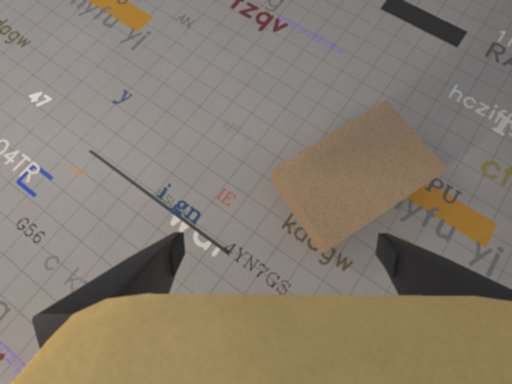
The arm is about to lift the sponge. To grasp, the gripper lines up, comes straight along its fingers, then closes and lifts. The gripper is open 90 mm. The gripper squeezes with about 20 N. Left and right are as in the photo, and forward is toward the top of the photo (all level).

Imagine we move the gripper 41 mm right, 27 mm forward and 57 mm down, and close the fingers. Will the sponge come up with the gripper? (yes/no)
no

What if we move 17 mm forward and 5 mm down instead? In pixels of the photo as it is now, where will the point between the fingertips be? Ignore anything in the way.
[278, 210]

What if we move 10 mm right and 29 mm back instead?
[305, 308]

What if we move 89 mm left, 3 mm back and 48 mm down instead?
[131, 257]

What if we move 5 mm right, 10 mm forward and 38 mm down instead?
[283, 234]

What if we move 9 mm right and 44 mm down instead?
[289, 252]

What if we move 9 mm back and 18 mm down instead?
[278, 265]

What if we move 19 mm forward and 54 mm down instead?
[274, 224]
